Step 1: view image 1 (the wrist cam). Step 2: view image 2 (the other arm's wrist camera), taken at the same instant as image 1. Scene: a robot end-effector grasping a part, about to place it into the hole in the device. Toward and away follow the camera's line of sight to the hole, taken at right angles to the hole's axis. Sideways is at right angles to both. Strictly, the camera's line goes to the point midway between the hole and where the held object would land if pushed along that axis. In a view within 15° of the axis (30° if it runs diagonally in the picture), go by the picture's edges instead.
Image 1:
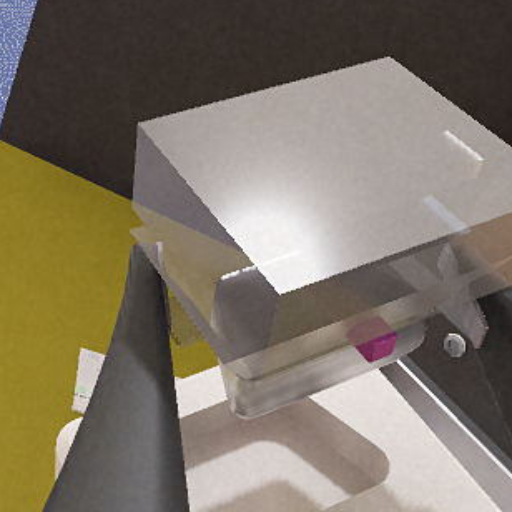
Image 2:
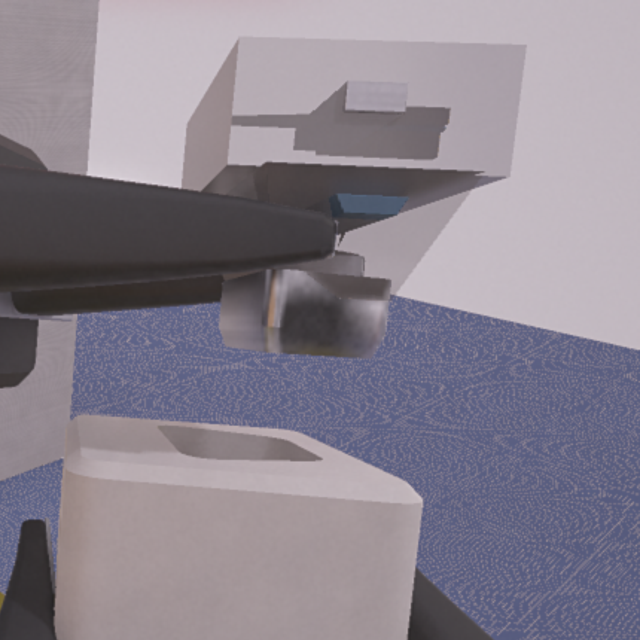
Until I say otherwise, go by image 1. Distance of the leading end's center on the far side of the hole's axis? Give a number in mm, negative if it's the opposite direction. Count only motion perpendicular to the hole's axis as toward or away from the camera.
+9.7

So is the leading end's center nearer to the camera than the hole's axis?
No

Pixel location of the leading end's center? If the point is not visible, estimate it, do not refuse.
[295, 348]

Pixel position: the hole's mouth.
[258, 457]

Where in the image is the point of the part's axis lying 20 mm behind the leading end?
[319, 253]

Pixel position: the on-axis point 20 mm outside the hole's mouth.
[277, 374]

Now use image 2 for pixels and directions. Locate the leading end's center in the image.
[296, 352]

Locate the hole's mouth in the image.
[235, 443]

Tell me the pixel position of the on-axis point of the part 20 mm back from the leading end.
[310, 213]

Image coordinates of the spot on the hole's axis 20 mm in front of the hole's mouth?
[247, 317]

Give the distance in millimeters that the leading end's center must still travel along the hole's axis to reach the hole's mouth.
15.1 mm

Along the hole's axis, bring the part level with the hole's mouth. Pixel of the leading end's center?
[286, 454]

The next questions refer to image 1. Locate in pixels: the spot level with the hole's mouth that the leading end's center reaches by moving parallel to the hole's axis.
[280, 409]

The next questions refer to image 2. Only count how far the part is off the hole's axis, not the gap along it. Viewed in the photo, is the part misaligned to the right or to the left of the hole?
Right

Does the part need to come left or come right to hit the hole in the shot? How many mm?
Left, 7.5 mm

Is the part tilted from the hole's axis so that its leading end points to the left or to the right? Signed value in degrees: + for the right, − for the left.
0

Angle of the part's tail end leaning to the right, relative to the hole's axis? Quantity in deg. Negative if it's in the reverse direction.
0
